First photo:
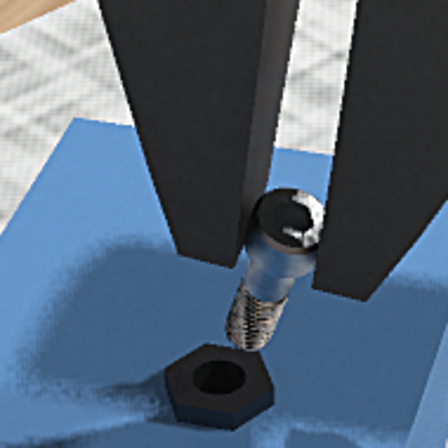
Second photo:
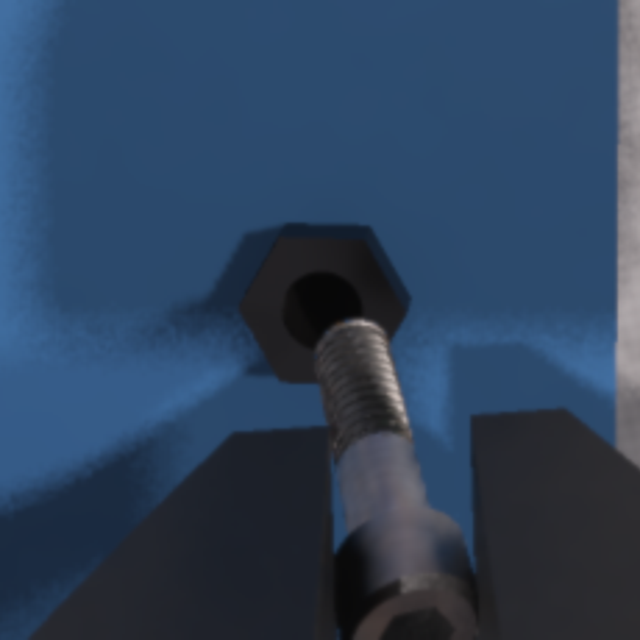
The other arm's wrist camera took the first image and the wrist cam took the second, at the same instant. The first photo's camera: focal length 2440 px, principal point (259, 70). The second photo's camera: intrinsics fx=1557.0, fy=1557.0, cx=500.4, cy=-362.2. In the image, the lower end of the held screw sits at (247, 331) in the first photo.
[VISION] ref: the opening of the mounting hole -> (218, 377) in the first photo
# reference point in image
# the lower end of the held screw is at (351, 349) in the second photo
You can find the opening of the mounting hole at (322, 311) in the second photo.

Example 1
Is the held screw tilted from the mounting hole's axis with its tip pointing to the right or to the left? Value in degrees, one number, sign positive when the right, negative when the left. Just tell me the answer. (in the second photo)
-22

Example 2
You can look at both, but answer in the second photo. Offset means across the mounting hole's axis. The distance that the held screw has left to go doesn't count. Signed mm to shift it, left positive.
3.2 mm

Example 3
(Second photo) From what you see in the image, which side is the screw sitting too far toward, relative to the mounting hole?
The right

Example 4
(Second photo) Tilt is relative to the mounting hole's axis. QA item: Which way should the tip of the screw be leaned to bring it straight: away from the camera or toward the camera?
The tip should be leaned 10° away from the camera.

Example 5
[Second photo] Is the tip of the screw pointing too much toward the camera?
Yes

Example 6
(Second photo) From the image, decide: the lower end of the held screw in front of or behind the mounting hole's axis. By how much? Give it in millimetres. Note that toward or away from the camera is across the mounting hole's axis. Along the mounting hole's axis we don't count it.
in front, 1.7 mm

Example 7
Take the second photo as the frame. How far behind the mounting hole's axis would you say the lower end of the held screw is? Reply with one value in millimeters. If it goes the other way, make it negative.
-1.7
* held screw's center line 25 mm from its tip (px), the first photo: (292, 219)
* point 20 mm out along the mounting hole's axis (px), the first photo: (216, 246)
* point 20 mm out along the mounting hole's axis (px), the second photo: (274, 443)
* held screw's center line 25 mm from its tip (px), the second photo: (413, 635)
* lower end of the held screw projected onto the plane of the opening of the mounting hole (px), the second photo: (364, 304)
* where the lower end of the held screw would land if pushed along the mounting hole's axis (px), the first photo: (247, 378)
